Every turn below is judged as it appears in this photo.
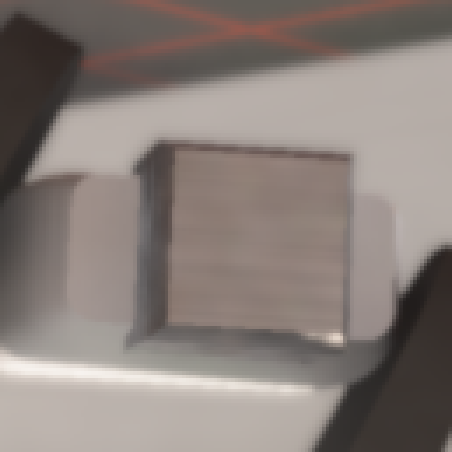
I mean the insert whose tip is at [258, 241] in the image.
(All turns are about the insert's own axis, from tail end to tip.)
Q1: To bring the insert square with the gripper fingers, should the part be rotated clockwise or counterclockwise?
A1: Clockwise

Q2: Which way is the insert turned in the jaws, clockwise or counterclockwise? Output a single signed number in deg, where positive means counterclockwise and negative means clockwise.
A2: 26
